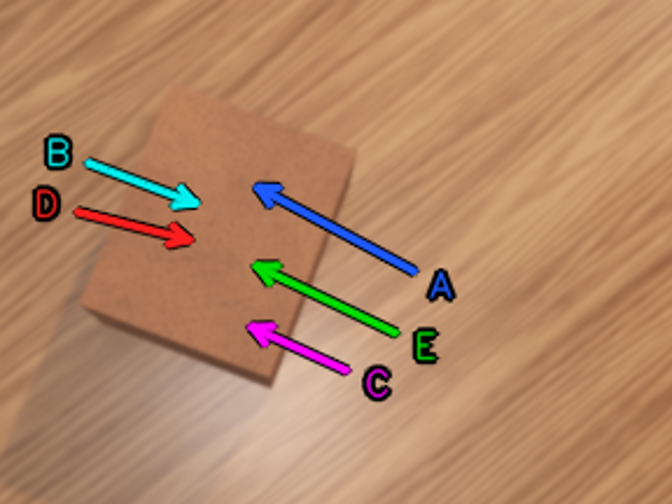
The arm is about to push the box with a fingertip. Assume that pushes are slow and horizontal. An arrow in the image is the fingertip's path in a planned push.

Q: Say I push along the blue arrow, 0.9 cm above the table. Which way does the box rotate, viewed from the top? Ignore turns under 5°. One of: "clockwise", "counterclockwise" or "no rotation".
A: counterclockwise
